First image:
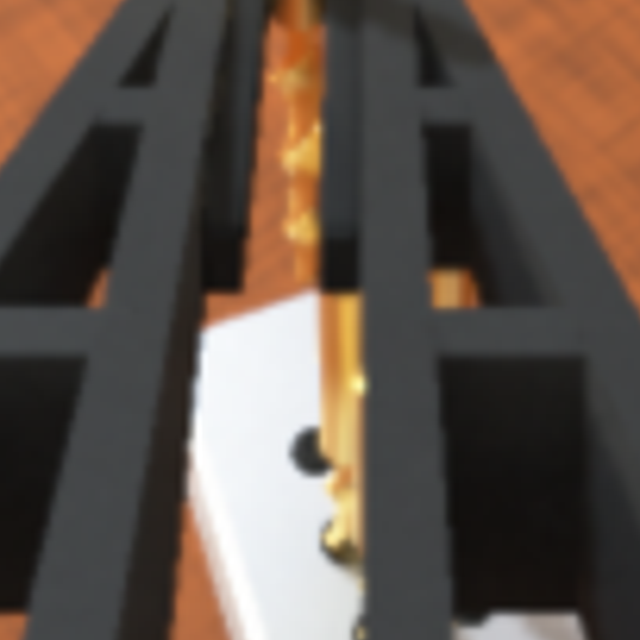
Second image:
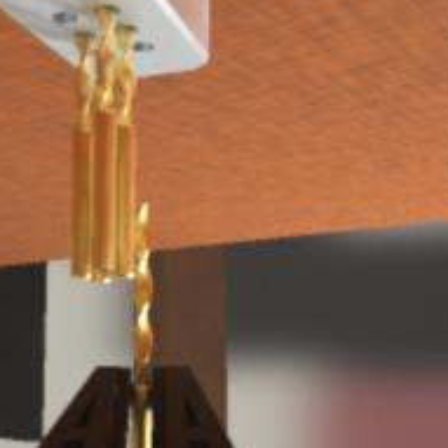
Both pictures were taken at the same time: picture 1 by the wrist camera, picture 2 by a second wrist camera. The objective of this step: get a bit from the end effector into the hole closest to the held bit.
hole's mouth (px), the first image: (315, 451)
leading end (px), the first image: (307, 263)
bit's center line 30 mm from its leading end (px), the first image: (298, 34)
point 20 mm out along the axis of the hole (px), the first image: (311, 339)
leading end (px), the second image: (142, 205)
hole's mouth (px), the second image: (142, 47)
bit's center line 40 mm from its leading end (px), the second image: (141, 428)
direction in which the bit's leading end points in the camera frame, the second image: [0.00, -0.99, 0.15]
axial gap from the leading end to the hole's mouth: 30.5 mm
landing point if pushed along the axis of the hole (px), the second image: (143, 49)
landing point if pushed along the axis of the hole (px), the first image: (313, 442)
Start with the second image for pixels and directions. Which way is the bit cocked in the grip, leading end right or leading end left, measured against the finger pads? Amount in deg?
0.0 degrees
